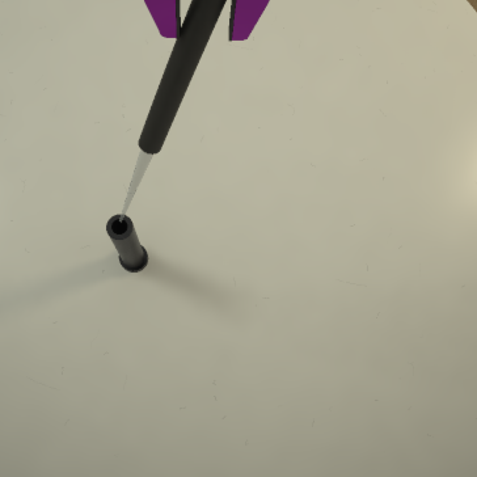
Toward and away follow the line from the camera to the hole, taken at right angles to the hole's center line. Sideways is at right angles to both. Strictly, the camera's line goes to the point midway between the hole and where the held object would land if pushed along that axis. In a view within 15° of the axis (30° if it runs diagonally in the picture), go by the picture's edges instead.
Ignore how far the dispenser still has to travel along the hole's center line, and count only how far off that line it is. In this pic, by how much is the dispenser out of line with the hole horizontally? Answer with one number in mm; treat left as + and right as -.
-2 mm
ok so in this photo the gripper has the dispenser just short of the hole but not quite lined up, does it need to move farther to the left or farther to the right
farther to the left
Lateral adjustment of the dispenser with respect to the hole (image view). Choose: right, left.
Left
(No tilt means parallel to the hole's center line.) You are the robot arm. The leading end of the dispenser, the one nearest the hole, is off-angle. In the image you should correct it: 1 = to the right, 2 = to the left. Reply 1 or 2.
1
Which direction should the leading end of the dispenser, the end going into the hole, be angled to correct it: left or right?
right
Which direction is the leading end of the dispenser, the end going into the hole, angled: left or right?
left
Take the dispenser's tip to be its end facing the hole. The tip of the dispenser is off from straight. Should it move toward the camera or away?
away
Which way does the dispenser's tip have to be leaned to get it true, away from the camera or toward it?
Away
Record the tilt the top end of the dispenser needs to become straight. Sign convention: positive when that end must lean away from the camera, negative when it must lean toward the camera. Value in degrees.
-3°
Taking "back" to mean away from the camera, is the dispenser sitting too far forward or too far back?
too far forward
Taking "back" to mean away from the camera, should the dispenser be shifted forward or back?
back
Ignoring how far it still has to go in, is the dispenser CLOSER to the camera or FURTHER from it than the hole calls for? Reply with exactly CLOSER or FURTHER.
CLOSER
